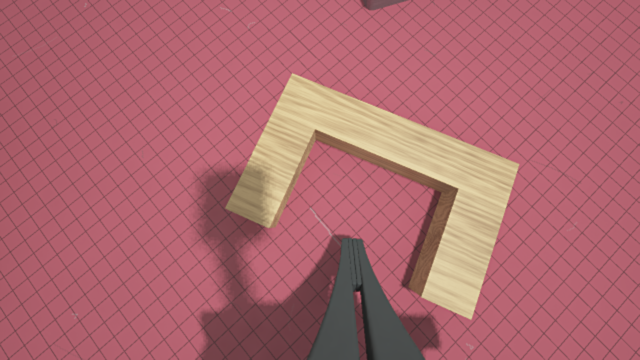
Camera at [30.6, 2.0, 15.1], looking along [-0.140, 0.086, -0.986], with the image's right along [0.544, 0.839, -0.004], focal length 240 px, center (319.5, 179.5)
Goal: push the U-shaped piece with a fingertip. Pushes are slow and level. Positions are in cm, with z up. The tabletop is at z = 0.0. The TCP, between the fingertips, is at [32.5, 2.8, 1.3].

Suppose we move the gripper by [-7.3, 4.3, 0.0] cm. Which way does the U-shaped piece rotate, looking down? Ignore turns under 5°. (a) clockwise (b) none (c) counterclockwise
a

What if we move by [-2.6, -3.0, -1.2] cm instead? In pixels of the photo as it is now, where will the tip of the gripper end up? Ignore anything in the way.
[284, 230]

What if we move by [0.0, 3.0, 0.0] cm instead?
[394, 212]
